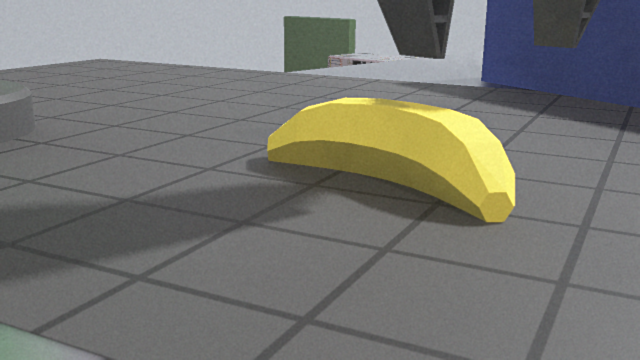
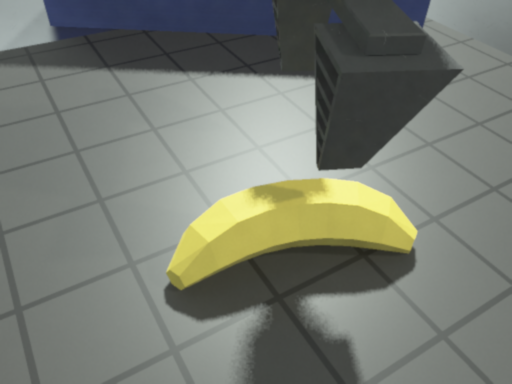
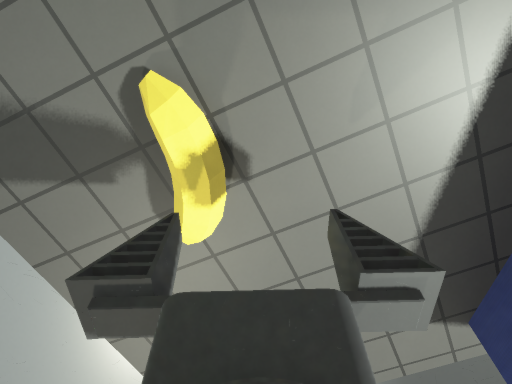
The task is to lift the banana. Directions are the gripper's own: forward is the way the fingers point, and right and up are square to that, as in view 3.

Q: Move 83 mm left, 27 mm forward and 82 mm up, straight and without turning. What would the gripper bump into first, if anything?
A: Nothing

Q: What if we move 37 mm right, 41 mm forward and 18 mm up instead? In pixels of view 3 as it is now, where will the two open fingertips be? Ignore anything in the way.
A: (251, 158) and (381, 155)

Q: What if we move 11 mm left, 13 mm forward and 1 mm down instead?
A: (164, 213) and (303, 210)
